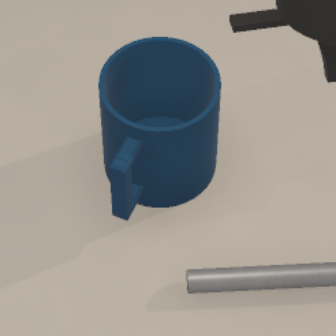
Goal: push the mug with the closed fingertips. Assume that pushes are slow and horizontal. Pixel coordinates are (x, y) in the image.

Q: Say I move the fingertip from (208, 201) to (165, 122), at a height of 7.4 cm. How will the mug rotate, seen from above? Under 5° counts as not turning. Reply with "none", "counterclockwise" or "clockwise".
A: none
